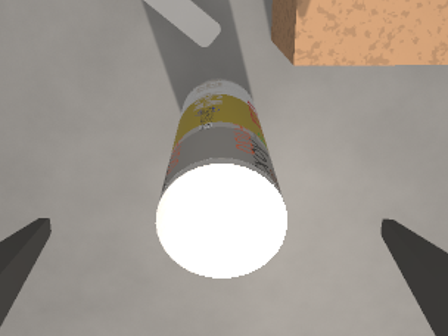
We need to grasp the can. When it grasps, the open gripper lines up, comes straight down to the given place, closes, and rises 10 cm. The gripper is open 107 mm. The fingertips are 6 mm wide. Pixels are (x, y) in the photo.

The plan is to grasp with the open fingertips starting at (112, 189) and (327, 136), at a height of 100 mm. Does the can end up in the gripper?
Yes.
